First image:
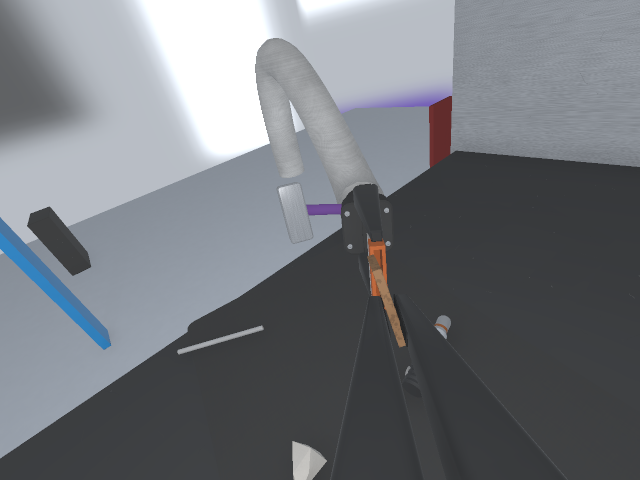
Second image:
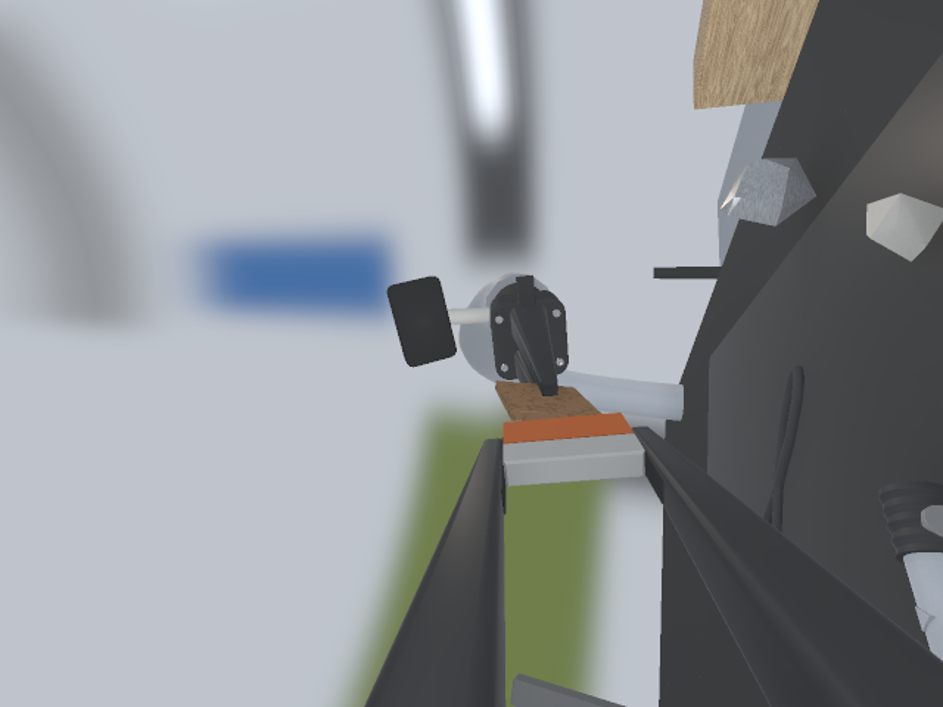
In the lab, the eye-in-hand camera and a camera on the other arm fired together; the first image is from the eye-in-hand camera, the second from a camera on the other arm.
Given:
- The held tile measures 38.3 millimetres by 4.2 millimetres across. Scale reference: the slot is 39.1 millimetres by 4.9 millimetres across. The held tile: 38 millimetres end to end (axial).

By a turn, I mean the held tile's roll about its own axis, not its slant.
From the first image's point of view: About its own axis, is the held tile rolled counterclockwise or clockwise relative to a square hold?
Counterclockwise
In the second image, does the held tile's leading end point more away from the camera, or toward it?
Toward
